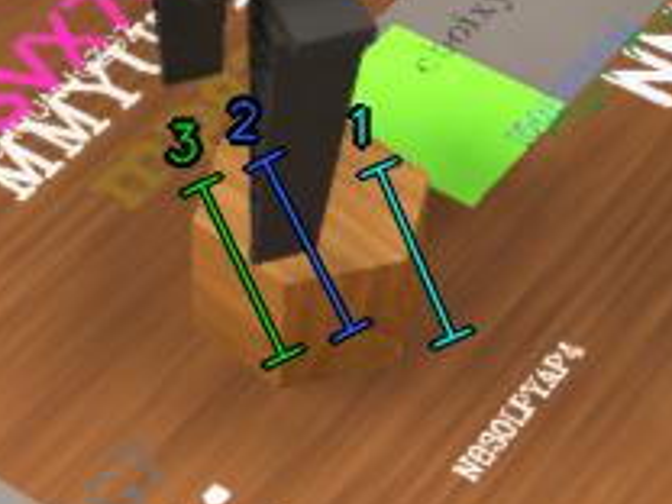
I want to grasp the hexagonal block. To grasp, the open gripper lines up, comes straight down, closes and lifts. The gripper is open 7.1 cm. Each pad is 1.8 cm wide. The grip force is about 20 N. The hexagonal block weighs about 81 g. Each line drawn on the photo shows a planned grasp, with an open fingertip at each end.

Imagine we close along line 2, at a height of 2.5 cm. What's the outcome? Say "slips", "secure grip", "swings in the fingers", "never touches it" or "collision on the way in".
secure grip
